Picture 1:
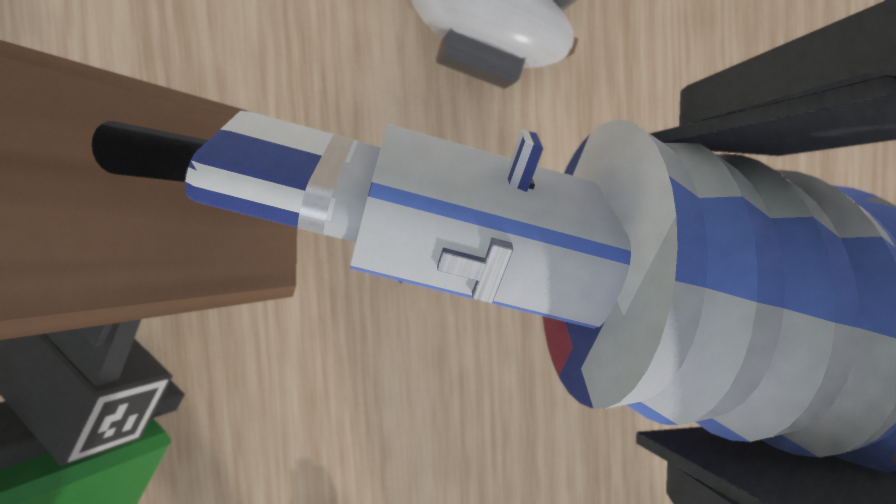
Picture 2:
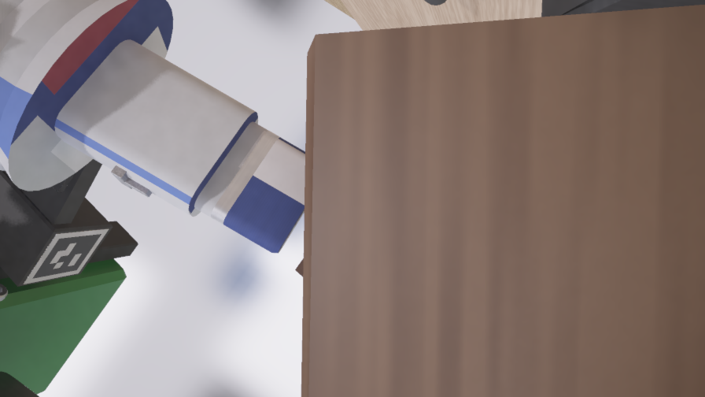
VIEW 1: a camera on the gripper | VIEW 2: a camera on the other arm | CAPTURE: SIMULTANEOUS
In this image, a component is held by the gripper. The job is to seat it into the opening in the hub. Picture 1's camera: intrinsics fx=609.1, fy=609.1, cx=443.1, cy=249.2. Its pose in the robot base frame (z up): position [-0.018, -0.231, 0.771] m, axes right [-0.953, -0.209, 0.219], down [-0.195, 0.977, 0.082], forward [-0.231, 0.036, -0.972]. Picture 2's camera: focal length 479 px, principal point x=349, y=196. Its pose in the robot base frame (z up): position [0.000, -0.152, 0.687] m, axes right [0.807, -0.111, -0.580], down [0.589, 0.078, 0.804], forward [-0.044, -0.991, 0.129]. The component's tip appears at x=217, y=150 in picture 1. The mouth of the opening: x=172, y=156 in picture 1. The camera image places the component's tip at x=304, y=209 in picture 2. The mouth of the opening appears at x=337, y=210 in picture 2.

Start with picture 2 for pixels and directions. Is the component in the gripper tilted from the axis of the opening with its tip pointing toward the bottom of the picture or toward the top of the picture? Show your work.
Tip at x=304, y=209
50 mm back along its center line: x=59, y=67
If it were straight, that would be at x=76, y=202
The difference has a component of 123.7 px toward the top of the picture
At about 5.24 px/mm, that's 123.7 / 5.24 = 23.6 mm
Its rear end leans asin(23.6 / 50) = 28° that way, so its tip points toward the bottom of the picture
Answer: Down
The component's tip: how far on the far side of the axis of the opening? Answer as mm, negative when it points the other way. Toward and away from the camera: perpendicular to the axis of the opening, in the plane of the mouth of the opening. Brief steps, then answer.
Picture 2: tip at x=304, y=209, opening at x=337, y=210
Picture 1: tip at x=217, y=150, opening at x=172, y=156
Let g be the gap along the axis, d the offset away from picture 2's camera, and s the offset downward in picture 2
s ≈ 0.1 mm
In picture 2 it looks 5.8 mm out along the axis: 0.95 g - 0.3 d = 5.8
In picture 1 it looks -0.5 mm across the axis (down is positive): -1.0 d - 0.1 s = -0.5
Solving: g = 6.3 mm, d = 0.5 mm
Answer: +0.5
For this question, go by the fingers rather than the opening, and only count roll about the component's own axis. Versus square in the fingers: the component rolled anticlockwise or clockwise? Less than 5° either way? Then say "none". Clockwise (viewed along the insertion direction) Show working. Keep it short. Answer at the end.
Across its tip, its midline runs from x=278, y=252 to x=329, y=170
Square in the fingers, that would run from x=281, y=251 to x=328, y=166
So it's rolled about 27° anticlockwise
Answer: Anticlockwise
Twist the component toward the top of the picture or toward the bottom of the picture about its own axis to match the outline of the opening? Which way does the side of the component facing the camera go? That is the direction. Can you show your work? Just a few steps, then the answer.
Across its tip, its midline runs from x=278, y=252 to x=329, y=170
Matched to the opening, that would run from x=280, y=252 to x=329, y=166
So it's rolled about 24° toward the top of the picture
Answer: Down
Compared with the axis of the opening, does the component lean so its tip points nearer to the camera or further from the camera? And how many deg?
Further, 16°
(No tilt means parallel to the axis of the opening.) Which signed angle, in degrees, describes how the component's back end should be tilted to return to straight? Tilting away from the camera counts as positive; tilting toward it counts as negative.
+16°
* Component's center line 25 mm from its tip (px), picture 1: x=451, y=212
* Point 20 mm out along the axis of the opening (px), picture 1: x=332, y=151
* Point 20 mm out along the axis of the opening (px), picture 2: x=233, y=206
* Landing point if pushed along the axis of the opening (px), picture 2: x=338, y=211
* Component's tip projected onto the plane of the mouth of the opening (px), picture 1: x=171, y=152
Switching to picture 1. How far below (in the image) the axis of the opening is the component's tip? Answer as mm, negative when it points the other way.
-0.5
